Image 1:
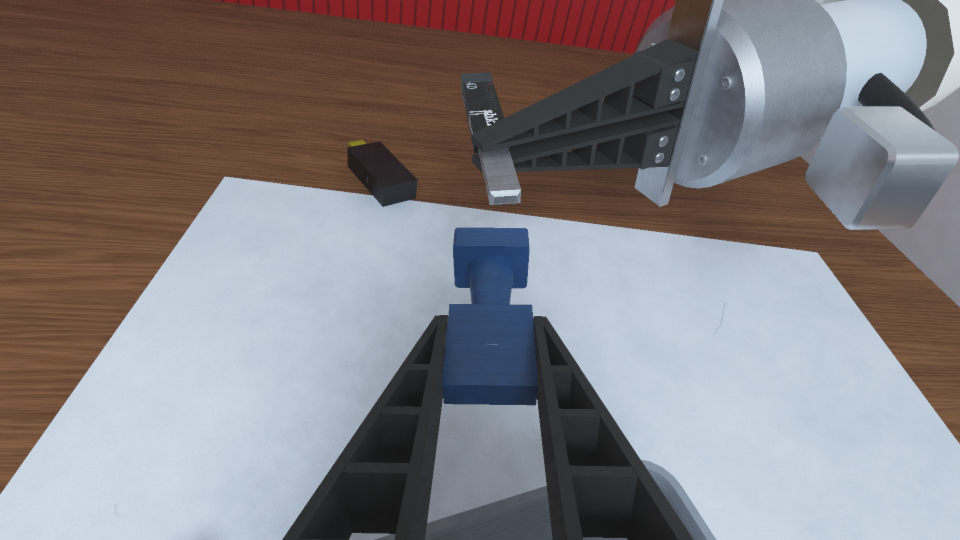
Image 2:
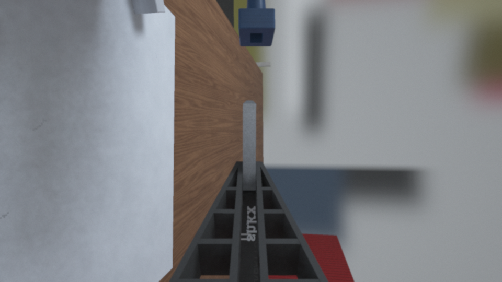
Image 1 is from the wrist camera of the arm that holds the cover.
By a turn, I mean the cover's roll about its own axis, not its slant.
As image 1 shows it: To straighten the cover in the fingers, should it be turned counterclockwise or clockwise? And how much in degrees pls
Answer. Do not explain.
0.0°
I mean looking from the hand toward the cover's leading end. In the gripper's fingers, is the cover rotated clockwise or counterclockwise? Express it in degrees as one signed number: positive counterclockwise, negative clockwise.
0.0
